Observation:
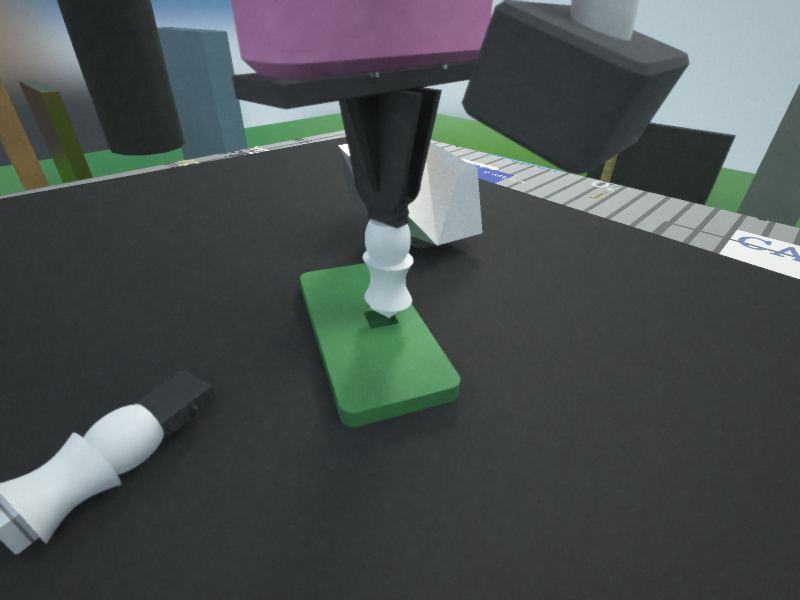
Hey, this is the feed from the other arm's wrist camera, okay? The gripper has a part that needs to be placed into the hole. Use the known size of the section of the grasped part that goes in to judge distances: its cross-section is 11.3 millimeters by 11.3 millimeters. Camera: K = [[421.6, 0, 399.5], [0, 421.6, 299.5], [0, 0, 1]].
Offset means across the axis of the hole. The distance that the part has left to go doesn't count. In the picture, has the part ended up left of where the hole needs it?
No
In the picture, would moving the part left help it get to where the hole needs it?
Yes
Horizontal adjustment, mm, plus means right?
-3.3 mm
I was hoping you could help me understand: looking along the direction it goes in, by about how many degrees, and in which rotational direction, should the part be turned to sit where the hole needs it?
30° clockwise
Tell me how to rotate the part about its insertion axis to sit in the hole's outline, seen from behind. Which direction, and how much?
Clockwise, 30 degrees
